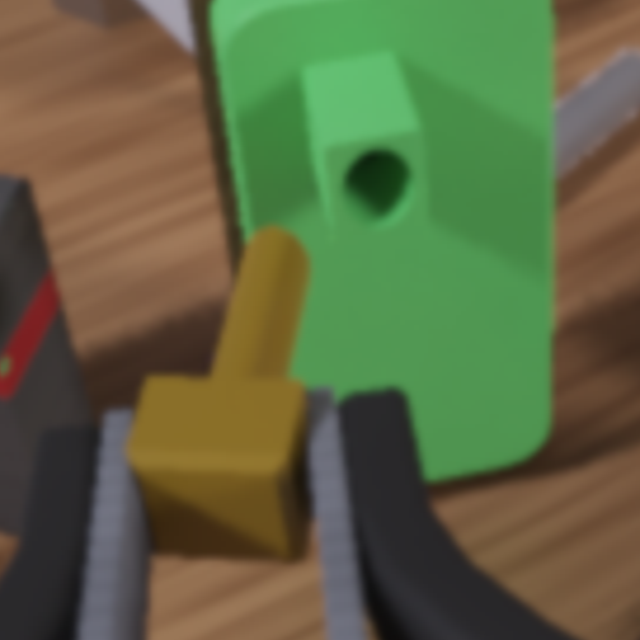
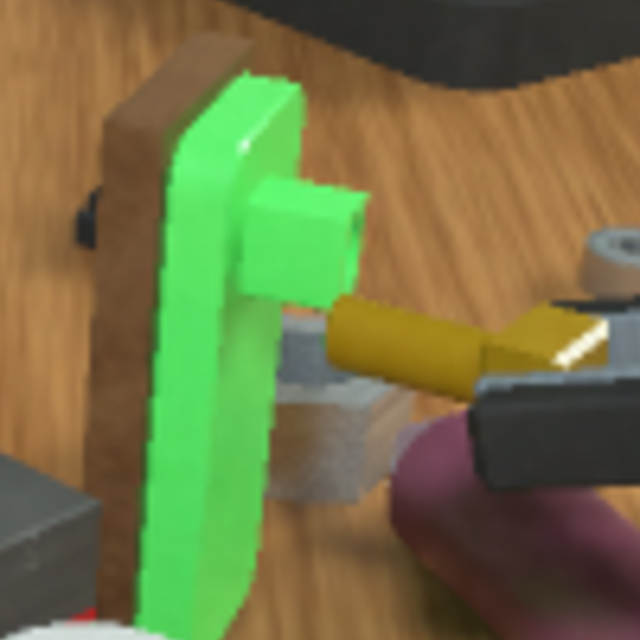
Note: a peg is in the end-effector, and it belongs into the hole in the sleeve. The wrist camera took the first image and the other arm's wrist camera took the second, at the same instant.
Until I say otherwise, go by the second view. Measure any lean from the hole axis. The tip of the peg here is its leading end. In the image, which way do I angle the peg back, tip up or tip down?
Tip down

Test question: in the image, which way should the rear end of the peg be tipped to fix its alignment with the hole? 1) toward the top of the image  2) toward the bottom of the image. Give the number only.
1

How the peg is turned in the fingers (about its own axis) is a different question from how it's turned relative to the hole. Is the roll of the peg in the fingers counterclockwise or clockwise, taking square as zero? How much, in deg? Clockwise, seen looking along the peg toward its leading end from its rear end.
0°

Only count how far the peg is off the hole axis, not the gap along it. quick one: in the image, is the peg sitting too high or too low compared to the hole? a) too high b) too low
b

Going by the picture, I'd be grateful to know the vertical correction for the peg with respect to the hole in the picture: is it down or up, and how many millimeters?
Up, 9.2 mm

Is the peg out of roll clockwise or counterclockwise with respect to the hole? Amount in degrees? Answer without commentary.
1° counterclockwise

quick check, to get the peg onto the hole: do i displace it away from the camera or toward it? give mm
away from the camera, 6.9 mm

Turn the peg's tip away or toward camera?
toward

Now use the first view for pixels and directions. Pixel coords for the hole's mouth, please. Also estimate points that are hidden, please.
(378, 188)

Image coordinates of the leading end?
(279, 261)

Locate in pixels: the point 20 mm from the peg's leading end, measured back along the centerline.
(241, 411)

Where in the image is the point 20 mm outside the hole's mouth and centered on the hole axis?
(423, 341)

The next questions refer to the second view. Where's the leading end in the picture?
(335, 331)

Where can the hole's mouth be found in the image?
(352, 253)

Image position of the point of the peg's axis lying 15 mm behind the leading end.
(448, 360)

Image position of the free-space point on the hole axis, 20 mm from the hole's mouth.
(517, 283)

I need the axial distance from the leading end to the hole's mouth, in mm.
1.2

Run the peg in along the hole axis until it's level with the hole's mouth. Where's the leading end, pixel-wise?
(326, 329)

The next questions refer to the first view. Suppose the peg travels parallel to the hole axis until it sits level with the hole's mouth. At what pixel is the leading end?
(277, 253)

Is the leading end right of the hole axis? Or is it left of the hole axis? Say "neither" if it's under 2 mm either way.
Left
